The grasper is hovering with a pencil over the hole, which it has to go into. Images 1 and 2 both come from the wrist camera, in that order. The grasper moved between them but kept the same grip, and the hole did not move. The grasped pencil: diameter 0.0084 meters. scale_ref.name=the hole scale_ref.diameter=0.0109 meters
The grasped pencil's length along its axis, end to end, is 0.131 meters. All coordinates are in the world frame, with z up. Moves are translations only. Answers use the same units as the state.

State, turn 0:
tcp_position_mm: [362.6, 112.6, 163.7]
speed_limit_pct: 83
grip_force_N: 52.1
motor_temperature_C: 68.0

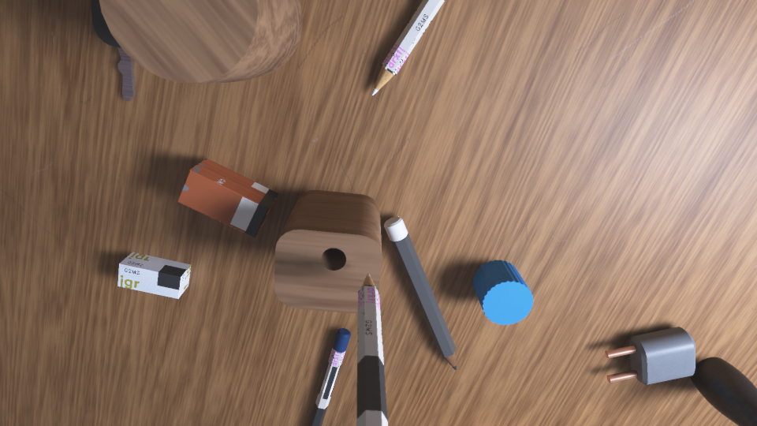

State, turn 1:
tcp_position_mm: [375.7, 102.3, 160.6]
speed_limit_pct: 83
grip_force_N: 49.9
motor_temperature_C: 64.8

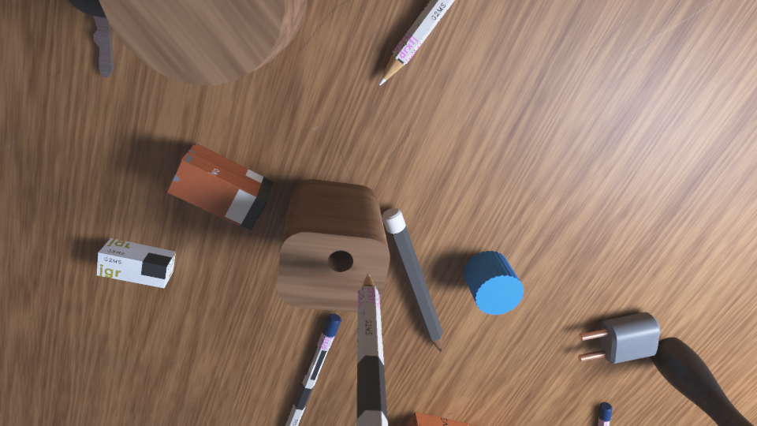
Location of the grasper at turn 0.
[362.6, 112.6, 163.7]
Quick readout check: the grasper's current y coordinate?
102.3 mm
